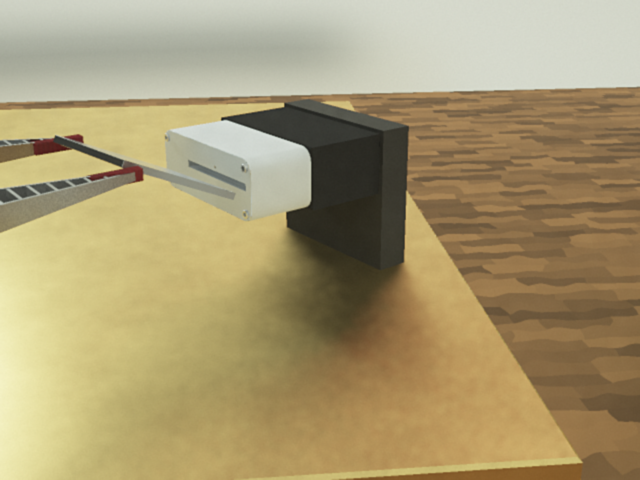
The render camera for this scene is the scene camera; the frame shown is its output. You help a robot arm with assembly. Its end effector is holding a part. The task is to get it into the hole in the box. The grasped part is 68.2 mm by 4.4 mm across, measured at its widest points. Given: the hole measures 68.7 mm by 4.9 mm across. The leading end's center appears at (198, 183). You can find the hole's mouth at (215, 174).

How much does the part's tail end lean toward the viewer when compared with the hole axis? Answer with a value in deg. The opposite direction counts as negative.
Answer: 17

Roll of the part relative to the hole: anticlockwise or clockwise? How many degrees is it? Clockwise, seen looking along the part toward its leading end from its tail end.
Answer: 0°

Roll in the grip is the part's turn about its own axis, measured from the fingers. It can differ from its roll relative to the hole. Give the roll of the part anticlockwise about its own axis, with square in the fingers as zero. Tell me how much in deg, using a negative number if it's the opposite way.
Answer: 4

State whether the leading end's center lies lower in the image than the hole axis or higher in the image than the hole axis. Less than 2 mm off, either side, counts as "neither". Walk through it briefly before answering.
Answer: Leading end at (198, 183), hole at (215, 174)
Gap along the axis ≈ 13.2 mm
Pushed straight in, it lands at (216, 179)
Its miss has a component of 4.9 px toward the bottom of the picture
Scale that way ≈ 1.59 px/mm
Offset = 4.9 / 1.59 = 3.1 mm
=> Lower

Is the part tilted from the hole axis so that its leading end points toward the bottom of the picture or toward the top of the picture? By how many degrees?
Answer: 21° down

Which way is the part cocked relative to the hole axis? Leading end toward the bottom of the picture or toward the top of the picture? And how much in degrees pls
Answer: 21° down
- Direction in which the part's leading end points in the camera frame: [0.61, 0.16, 0.77]
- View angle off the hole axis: 61°
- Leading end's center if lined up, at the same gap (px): (197, 178)
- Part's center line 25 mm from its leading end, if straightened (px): (162, 191)
